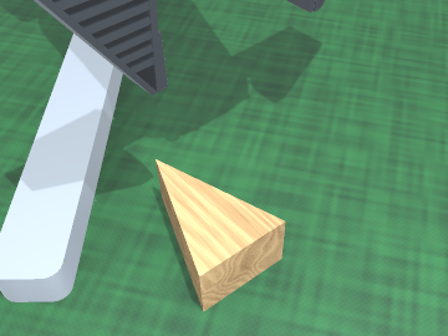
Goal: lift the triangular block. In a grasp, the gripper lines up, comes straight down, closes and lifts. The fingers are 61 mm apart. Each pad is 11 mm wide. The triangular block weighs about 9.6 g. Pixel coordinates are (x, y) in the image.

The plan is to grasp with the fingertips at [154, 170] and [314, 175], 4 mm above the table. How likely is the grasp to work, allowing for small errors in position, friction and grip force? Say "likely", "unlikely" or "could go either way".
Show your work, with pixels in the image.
Way in: clear.
Between the pads: nothing. They close 5 mm to the side of it.
Answer: unlikely
